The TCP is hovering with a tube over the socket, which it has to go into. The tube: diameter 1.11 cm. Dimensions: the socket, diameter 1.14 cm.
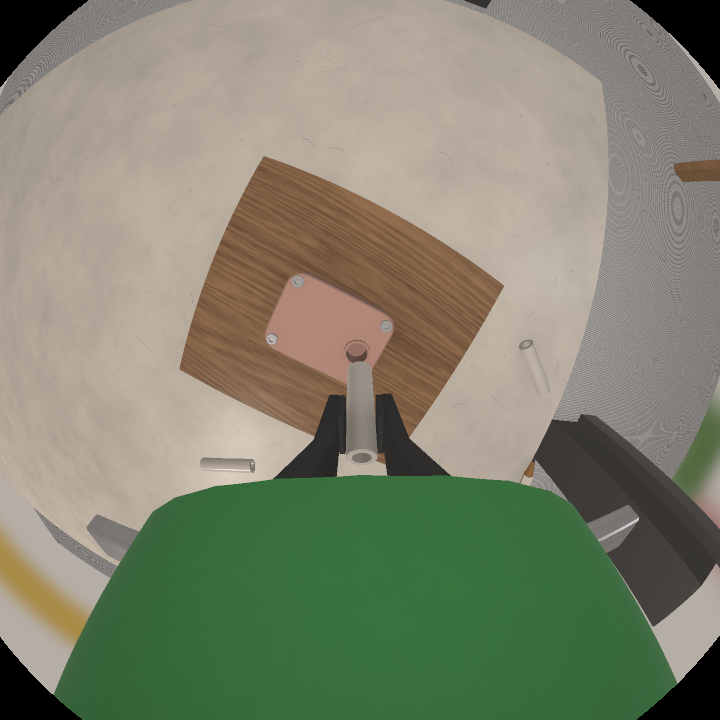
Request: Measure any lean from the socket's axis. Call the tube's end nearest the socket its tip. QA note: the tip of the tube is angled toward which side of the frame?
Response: Right
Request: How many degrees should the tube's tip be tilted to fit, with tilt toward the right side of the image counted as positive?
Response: -2.2°
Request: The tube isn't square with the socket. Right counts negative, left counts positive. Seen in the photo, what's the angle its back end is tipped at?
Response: 2.2°
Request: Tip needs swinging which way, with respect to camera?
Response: Away from the camera.
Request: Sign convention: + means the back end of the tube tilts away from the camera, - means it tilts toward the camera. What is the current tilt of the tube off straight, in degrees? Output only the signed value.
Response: +20.8
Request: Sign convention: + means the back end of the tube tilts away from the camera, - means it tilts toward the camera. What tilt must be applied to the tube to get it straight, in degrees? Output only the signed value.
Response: -20.8
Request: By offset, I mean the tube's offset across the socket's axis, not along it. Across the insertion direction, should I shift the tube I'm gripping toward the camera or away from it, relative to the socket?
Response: I should shift it toward the camera.
